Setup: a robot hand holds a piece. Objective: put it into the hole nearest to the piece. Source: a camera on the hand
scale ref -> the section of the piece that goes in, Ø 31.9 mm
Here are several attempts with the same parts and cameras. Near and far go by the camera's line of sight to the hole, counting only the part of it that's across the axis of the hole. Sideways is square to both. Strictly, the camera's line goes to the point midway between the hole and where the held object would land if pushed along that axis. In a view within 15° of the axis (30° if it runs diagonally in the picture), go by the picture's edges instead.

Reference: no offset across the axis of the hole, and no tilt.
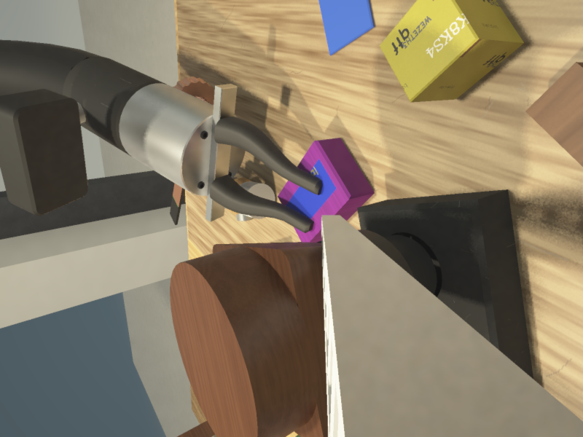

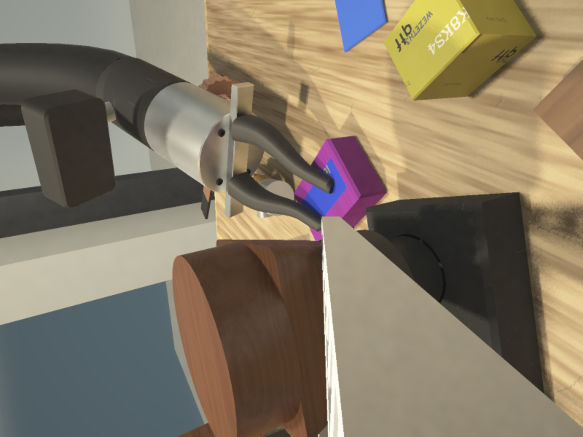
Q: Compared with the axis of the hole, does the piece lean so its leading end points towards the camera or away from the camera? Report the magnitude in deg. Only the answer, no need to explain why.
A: away, 0.6 degrees
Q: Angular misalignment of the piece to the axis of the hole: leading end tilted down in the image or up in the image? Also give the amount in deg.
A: down, 0.3 degrees
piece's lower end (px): (412, 272)

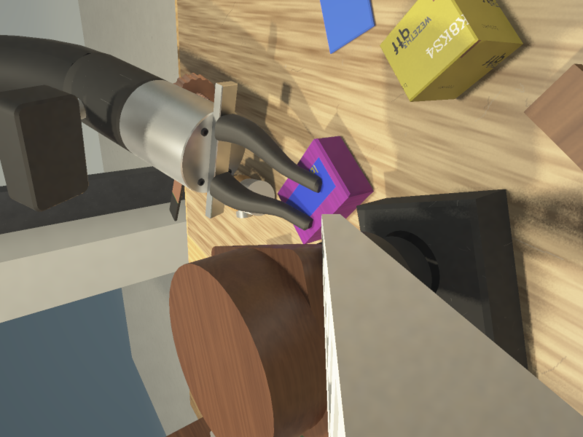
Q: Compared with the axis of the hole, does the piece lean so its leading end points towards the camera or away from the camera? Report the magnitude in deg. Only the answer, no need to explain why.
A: away, 4.1 degrees
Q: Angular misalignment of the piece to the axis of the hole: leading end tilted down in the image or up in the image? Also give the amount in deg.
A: up, 1.4 degrees
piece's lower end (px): (399, 271)

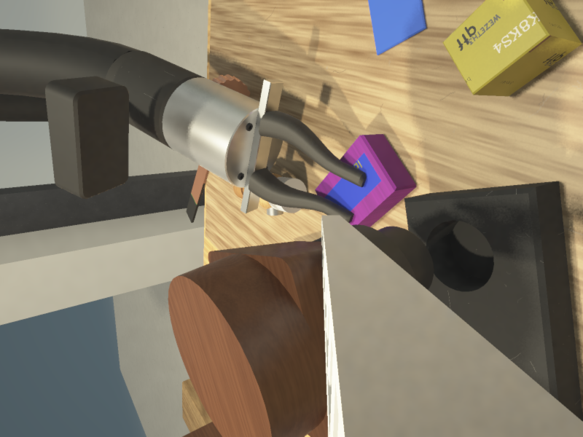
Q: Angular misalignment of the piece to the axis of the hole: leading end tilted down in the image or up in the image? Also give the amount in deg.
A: up, 7.2 degrees
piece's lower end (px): (401, 260)
